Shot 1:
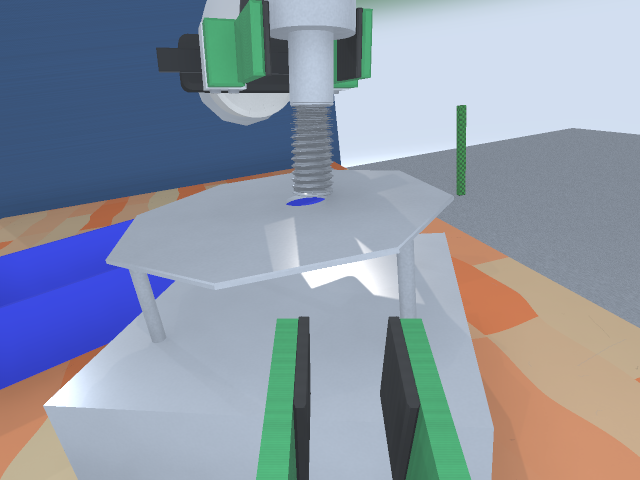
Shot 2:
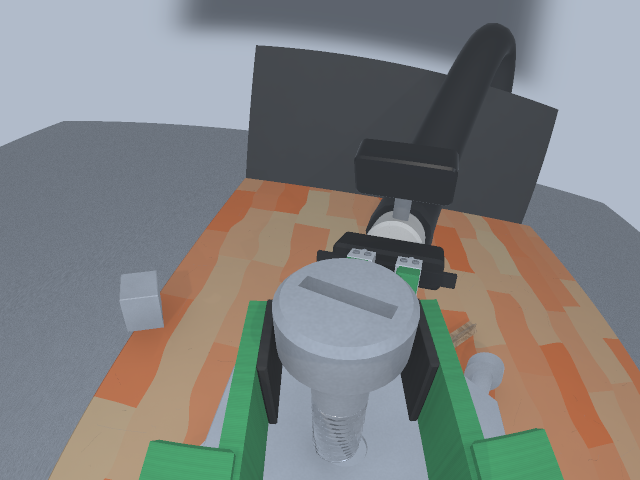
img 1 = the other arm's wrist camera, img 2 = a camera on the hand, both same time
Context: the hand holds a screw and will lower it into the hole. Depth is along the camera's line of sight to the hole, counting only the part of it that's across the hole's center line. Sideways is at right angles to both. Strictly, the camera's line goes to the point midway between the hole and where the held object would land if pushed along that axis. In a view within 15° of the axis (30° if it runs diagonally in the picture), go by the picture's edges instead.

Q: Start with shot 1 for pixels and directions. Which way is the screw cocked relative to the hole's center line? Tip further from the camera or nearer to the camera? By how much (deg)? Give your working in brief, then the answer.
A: If it were straight, the screw would be seen about 75° from end-on
It's seen about 79° from end-on
Its back end leans 79 - 75 = 4° further from the camera, so its tip points nearer to the camera
So: nearer, 4°
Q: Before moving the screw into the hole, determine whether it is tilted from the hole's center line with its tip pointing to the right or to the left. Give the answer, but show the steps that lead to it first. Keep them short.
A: Tip at (312, 193)
50 mm back along its center line: (310, 48)
If it were straight, that would be at (293, 48)
The difference has a component of 17.1 px to the right
At about 2.96 px/mm, that's 17.1 / 2.96 = 5.8 mm
Its back end leans asin(5.8 / 50) = 7° that way, so its tip points to the left
So: left
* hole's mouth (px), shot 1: (305, 199)
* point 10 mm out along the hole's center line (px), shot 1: (301, 173)
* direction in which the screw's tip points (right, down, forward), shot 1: [0.01, 0.95, 0.31]
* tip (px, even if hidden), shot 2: (336, 443)
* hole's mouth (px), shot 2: (344, 446)
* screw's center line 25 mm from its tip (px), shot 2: (339, 406)
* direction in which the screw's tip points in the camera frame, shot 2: [0.00, 0.85, 0.52]
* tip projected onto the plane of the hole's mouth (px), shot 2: (335, 445)
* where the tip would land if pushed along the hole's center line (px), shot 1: (313, 197)
